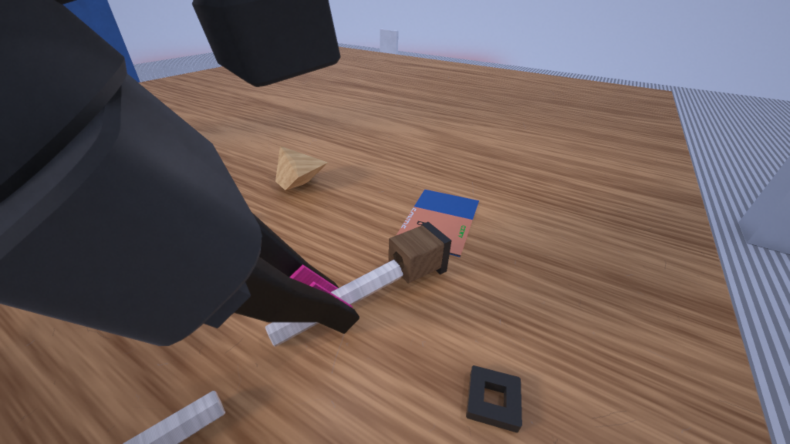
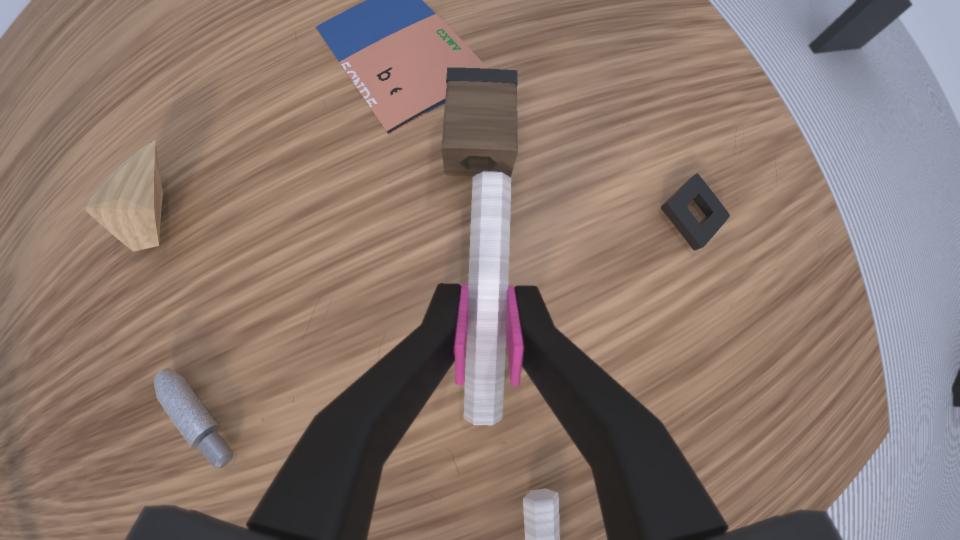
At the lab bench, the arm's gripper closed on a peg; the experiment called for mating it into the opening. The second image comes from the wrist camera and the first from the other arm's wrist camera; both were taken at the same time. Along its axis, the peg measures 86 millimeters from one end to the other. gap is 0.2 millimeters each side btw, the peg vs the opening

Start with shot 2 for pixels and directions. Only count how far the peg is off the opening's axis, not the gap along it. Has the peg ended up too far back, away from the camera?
Yes
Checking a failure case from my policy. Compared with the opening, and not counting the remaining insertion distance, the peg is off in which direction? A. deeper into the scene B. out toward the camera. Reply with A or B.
A
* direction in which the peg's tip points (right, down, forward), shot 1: [0.84, -0.39, 0.39]
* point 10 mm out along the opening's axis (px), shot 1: [386, 266]
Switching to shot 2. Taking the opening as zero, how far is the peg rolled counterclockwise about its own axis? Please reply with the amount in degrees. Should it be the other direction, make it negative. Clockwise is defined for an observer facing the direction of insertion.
2
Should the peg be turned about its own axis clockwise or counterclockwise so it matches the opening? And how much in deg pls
2° clockwise
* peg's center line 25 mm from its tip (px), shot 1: [364, 286]
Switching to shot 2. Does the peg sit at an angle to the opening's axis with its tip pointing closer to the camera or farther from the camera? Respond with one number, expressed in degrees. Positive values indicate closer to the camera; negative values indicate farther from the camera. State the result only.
6
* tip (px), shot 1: [397, 268]
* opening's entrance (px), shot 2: [478, 163]
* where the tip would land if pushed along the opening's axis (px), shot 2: [492, 165]
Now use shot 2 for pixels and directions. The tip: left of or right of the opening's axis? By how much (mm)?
5 mm right
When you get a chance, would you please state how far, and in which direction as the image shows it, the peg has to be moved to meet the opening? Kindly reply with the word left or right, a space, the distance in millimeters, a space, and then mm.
left 5 mm
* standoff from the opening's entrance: 4 mm
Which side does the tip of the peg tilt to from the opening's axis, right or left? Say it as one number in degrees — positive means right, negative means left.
1
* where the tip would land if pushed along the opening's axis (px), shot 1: [402, 266]
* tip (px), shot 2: [492, 176]
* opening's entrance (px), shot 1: [398, 260]
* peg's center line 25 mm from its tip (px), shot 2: [489, 246]
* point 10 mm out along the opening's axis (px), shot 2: [477, 190]
